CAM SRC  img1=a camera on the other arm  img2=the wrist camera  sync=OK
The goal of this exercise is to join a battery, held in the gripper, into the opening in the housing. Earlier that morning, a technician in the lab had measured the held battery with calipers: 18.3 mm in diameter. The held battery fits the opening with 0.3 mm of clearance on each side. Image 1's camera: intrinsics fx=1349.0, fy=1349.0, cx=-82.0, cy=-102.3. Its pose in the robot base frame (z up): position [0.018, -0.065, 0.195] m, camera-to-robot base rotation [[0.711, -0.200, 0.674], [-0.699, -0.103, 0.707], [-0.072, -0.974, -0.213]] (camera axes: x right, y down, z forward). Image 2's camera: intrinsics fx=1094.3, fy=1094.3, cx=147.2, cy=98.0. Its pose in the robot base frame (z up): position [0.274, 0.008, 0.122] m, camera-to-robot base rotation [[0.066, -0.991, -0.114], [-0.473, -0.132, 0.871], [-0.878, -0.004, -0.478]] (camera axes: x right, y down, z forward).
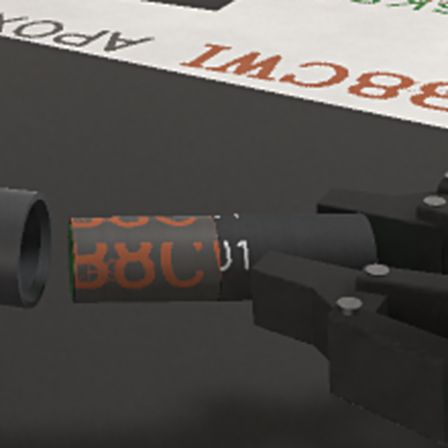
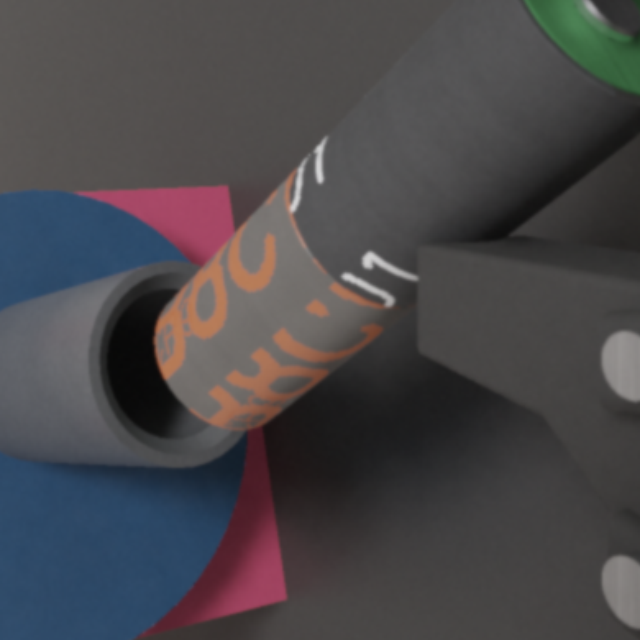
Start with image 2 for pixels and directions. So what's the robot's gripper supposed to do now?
Tilt the battery's tail end 21° down in the image and 2° closer to the camera, pivoting on its leading end. Shift the battery 1 mm closer to the camera. Then guide it straight in.
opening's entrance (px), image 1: (35, 250)
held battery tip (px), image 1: (70, 260)
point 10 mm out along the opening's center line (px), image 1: (78, 255)
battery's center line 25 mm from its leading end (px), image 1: (183, 258)
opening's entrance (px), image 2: (179, 361)
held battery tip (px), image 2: (222, 357)
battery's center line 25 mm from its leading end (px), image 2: (333, 256)
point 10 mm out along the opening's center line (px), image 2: (220, 356)
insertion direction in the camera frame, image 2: [-0.46, 0.26, 0.85]
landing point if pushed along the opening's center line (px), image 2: (189, 361)
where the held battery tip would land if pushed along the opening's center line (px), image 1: (35, 255)
